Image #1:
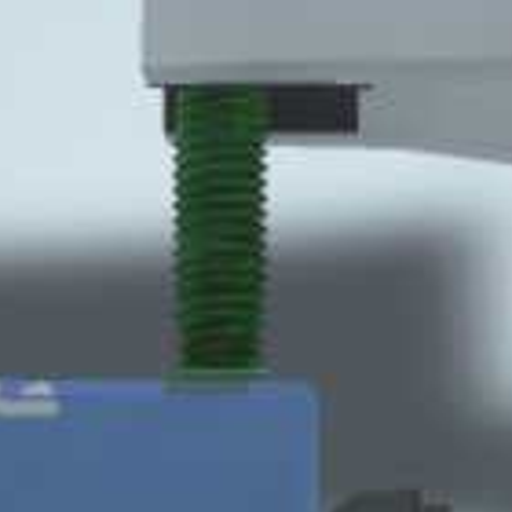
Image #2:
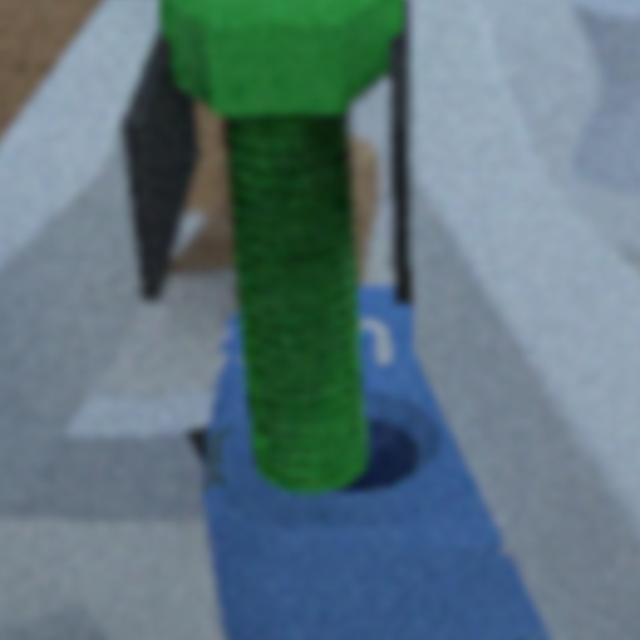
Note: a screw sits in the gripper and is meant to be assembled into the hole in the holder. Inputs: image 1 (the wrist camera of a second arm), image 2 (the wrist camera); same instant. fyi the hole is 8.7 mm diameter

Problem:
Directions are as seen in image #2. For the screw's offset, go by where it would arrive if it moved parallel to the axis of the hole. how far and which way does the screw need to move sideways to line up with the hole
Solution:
3.3 mm right
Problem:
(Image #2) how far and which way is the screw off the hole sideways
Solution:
3.3 mm left
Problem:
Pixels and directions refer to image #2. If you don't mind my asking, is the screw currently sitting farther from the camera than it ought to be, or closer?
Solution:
closer
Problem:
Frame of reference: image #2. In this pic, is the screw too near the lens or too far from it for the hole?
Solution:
Too near
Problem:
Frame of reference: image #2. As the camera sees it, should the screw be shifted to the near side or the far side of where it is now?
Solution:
the far side
